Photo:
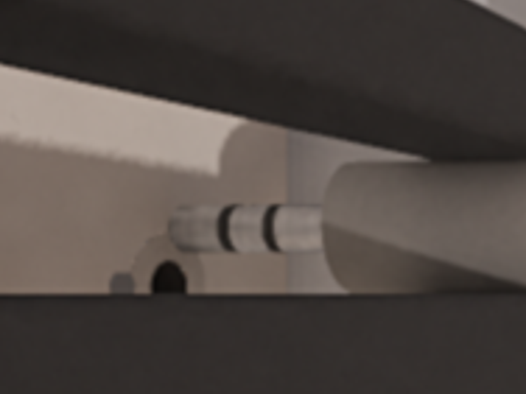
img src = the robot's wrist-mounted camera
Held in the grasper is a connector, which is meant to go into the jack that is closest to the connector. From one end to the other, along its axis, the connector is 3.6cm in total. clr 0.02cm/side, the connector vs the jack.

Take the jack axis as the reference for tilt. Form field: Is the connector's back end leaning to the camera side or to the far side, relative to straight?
The back end leans 6° to the far side.
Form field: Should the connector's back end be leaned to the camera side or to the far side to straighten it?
The back end should be leaned 6° to the camera side.
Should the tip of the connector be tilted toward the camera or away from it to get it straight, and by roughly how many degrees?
Away from the camera, 6°
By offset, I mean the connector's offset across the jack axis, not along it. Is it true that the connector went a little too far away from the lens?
Yes
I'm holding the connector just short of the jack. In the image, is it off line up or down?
up
